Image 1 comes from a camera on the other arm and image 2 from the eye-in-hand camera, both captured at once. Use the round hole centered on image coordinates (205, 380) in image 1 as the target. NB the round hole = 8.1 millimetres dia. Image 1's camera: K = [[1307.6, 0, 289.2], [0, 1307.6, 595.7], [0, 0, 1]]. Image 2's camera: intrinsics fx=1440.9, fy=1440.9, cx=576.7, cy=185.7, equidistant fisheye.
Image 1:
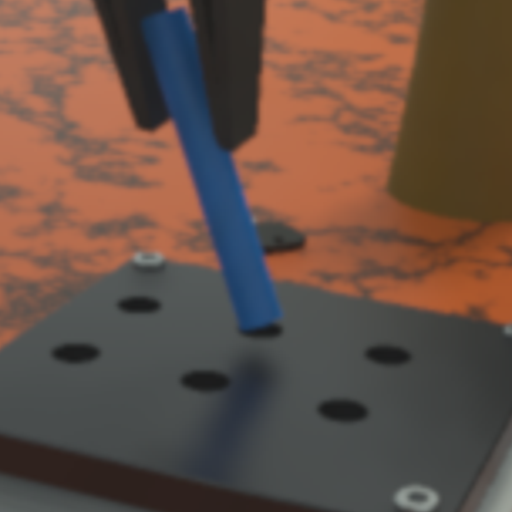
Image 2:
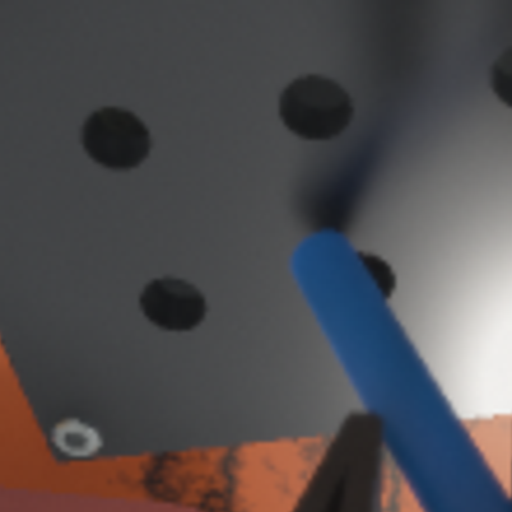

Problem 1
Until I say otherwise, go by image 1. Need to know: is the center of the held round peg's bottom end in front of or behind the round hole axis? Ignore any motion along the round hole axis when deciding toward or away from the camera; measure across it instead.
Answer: behind
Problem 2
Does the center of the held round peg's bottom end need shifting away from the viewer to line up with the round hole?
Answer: no
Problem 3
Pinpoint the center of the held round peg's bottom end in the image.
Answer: (261, 322)
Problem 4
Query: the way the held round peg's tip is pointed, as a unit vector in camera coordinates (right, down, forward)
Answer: [0.30, 0.88, 0.36]
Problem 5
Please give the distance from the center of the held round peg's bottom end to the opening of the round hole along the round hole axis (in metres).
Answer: 0.0043 m
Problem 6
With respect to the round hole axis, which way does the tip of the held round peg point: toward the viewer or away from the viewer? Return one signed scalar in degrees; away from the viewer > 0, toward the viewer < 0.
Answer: -13
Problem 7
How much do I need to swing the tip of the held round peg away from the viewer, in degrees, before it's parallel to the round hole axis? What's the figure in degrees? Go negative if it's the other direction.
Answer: +13
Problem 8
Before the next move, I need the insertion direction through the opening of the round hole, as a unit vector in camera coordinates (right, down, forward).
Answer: [-0.05, 0.82, 0.56]
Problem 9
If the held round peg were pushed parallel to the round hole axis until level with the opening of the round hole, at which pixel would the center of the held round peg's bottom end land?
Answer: (260, 346)
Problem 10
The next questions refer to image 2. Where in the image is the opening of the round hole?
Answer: (315, 108)
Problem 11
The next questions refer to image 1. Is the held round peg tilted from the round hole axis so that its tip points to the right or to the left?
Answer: right
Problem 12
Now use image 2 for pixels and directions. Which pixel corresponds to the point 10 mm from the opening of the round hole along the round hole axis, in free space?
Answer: (304, 156)
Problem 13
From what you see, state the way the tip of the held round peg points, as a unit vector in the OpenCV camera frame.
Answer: [-0.44, -0.49, 0.75]
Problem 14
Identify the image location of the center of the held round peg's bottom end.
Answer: (322, 259)
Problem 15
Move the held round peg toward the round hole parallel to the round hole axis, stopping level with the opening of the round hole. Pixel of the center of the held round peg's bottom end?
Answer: (325, 237)
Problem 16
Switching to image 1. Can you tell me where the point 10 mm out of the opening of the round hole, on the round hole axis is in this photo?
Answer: (206, 321)
